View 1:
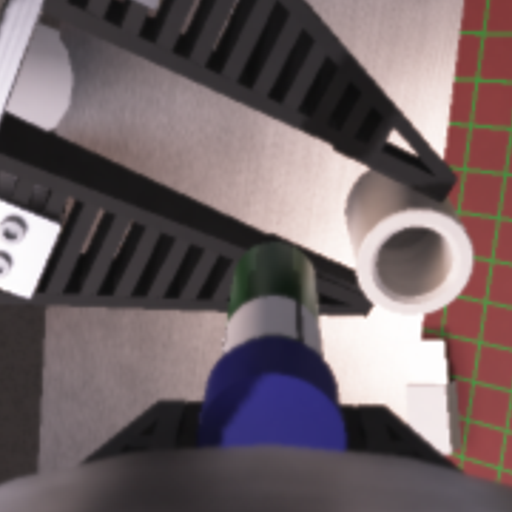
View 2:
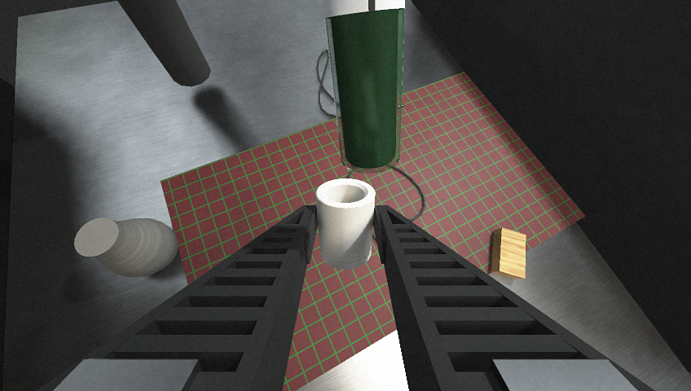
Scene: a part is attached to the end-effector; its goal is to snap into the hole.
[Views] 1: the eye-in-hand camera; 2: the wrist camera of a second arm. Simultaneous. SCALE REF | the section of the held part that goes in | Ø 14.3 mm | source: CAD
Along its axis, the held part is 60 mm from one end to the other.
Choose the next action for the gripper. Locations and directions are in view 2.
Tilt the part's tail end 5° to the right and 4° away from the viewer, pivoting on its tip. Shift the part 7.4 mm to the left and 29.5 mm away from the viewer. Then slide it straight in.

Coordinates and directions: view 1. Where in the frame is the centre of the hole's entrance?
(415, 264)

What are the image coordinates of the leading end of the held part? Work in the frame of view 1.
(274, 279)

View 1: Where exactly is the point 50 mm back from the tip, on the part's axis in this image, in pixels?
(271, 405)

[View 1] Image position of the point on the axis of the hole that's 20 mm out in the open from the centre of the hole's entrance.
(431, 309)

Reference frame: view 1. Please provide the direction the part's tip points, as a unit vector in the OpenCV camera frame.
[0.02, -0.41, 0.91]

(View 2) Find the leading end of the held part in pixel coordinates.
(370, 160)

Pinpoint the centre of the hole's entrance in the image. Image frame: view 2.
(345, 191)

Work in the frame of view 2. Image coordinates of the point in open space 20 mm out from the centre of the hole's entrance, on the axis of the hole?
(345, 142)

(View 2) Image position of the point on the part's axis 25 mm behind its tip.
(365, 41)

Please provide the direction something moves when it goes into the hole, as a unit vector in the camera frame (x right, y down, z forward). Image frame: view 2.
[0.00, 0.87, 0.50]

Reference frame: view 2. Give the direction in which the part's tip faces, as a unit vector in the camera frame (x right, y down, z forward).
[0.10, 0.82, 0.56]

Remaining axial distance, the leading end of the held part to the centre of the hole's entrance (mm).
24.9 mm

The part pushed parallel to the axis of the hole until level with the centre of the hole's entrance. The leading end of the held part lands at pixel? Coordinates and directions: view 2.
(366, 239)

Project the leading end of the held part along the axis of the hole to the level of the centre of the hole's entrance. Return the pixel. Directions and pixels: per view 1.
(272, 226)
